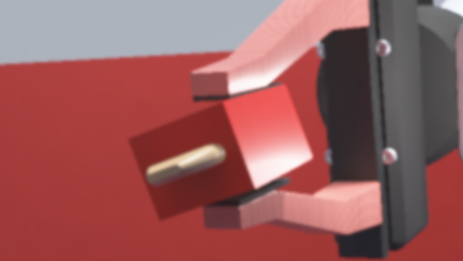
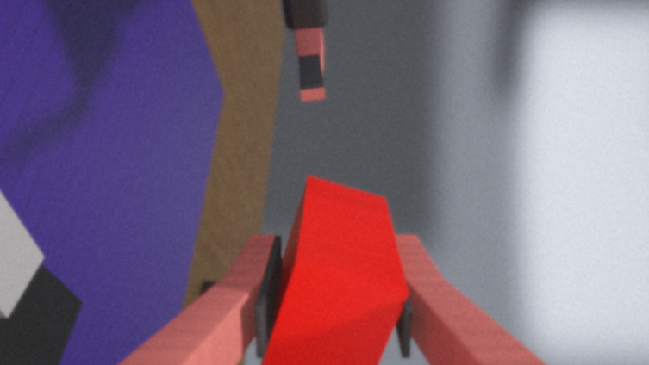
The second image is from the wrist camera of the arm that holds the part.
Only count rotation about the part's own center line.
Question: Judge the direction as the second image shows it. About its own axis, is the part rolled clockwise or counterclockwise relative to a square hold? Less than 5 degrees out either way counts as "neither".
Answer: Clockwise

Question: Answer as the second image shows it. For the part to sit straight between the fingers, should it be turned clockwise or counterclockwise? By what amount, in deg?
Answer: Counterclockwise, 17 degrees

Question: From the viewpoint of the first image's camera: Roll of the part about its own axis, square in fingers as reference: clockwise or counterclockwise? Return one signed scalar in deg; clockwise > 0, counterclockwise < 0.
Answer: -17
